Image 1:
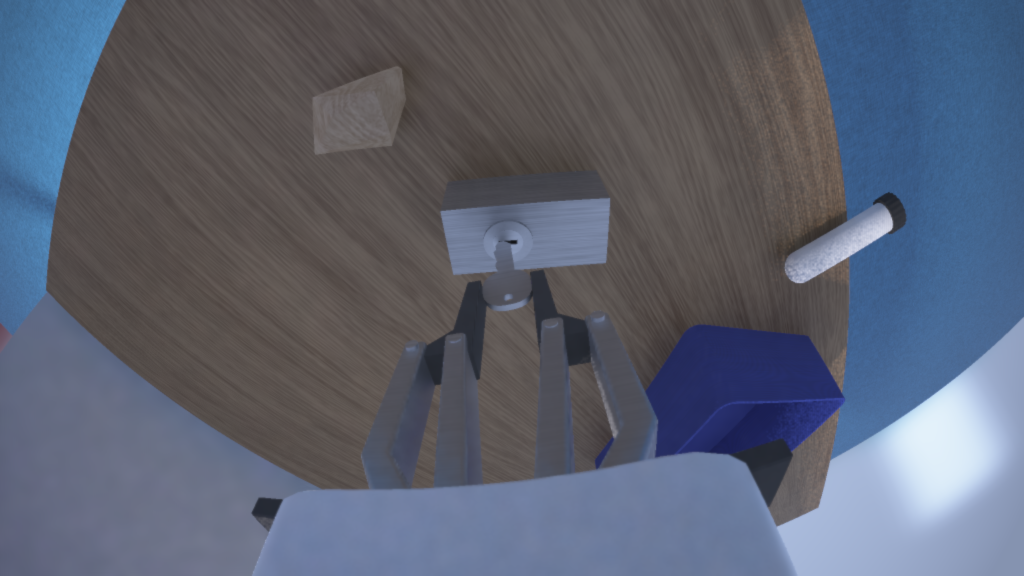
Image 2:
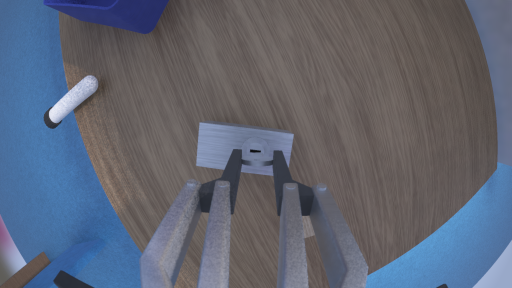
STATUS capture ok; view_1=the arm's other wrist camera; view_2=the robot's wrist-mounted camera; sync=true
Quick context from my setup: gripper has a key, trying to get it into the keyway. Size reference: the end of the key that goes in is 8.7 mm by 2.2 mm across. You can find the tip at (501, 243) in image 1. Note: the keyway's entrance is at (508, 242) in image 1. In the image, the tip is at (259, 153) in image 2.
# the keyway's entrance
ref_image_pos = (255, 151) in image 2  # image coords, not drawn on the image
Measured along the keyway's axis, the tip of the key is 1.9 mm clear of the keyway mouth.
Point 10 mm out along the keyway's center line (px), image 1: (508, 254)
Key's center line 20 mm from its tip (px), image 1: (504, 270)
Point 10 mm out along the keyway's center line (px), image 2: (255, 153)
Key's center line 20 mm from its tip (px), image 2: (258, 157)
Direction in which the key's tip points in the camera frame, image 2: [0.06, -0.09, 0.99]
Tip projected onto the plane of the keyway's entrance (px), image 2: (259, 153)
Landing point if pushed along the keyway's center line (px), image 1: (501, 241)
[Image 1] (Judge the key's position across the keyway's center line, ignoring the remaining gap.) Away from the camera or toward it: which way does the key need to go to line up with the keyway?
away
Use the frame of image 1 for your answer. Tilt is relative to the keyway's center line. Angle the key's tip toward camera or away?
away
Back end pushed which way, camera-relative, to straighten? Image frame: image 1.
Toward the camera.
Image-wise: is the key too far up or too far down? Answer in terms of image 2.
Too far down
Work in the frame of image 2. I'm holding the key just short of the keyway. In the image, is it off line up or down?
down
